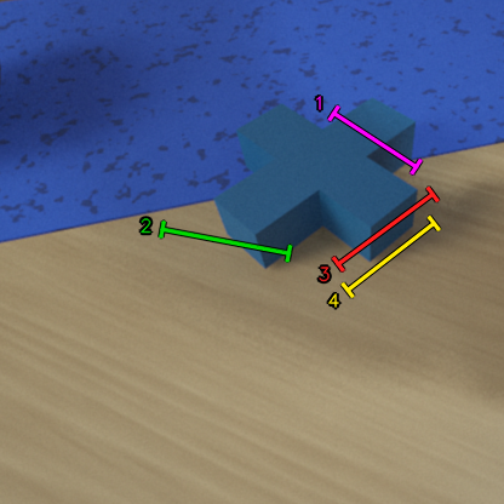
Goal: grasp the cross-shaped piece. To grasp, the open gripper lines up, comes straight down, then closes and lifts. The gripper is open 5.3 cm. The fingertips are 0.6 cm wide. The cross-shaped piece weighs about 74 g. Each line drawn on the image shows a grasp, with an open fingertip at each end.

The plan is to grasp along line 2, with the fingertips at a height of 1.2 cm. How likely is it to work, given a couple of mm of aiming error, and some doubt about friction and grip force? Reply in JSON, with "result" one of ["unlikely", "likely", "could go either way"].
{"result": "unlikely"}
